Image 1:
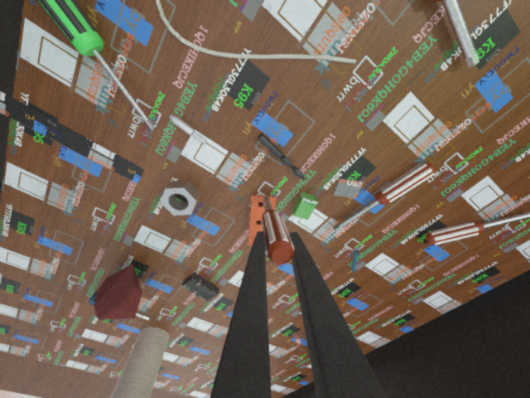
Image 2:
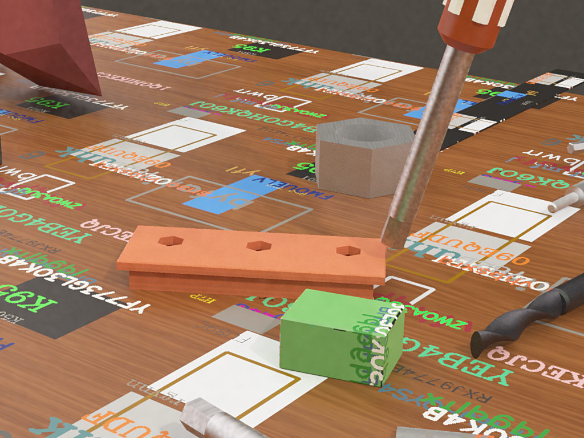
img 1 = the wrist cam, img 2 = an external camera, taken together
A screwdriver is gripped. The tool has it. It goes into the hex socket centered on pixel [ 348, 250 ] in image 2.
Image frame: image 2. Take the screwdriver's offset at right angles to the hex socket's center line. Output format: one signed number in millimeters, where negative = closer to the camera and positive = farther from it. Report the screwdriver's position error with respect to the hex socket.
-5.2
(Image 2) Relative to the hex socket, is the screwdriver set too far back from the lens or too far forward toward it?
Too far forward toward the lens, 5.2 mm.
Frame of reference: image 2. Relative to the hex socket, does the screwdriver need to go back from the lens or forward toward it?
Back from the lens, 5.2 mm.
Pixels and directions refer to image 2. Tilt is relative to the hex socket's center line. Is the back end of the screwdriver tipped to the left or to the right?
right
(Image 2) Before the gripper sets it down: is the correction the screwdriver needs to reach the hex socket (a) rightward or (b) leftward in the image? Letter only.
b
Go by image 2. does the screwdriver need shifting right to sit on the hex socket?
no
